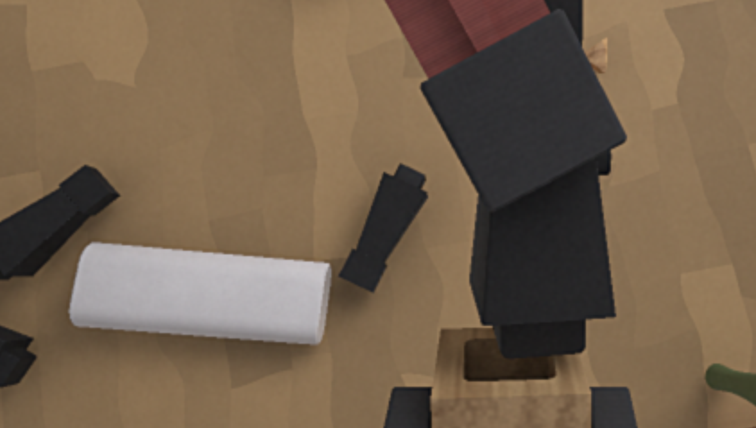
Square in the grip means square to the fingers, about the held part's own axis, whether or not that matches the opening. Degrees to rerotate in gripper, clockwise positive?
+6°

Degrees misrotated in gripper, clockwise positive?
-6°

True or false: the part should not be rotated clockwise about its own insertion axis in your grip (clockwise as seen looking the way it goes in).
False

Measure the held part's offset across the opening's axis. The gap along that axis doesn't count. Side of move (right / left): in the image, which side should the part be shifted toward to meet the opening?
Left

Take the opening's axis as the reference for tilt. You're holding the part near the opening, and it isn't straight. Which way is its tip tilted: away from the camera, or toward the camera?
toward

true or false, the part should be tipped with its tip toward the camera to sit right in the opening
false

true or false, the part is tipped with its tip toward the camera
true

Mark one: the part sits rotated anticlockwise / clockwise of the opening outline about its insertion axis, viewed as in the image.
anticlockwise

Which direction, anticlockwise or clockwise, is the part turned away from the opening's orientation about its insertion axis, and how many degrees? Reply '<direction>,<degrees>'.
anticlockwise,6
